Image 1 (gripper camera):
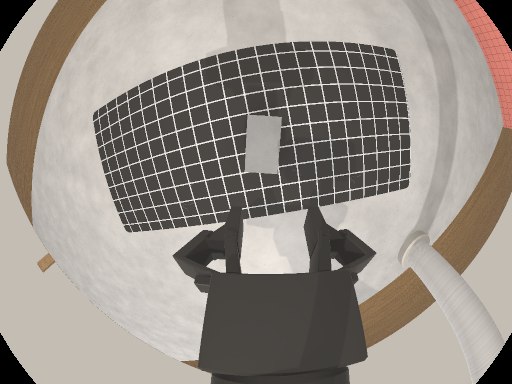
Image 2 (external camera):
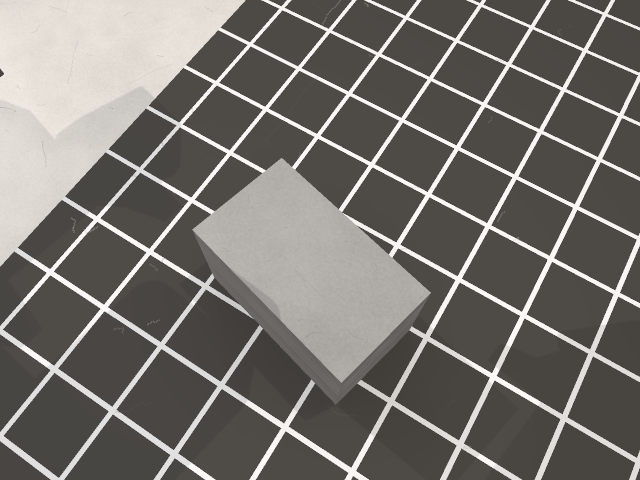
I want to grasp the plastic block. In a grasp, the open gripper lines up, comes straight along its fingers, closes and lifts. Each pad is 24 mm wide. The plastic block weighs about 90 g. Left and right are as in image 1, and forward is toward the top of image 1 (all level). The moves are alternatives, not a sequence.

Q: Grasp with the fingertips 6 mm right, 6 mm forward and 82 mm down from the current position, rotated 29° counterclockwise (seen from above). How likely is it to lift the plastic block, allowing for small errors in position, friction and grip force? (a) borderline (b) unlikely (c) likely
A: b

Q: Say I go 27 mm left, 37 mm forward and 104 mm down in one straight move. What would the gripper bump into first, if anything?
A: The plastic block

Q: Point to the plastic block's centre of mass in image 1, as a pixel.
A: (262, 143)
